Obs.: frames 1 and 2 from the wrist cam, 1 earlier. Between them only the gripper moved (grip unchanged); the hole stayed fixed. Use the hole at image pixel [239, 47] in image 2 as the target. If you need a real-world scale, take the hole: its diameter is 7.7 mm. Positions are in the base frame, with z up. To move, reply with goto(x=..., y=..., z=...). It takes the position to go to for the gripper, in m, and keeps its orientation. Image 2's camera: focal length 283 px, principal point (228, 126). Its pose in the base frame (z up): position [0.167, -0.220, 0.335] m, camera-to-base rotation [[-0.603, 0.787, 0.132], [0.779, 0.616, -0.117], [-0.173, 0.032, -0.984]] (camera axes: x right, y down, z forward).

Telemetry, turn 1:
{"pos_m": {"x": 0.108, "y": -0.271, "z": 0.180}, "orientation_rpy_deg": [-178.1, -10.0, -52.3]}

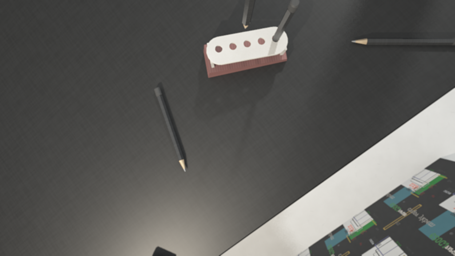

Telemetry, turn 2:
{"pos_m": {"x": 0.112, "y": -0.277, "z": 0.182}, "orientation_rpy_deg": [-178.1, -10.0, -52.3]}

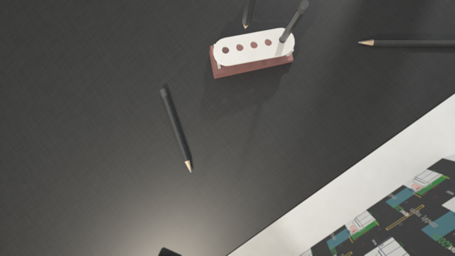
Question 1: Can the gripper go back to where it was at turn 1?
goto(x=0.108, y=-0.271, z=0.180)
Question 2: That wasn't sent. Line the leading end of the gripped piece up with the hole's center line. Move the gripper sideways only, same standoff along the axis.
goto(x=0.117, y=-0.277, z=0.183)
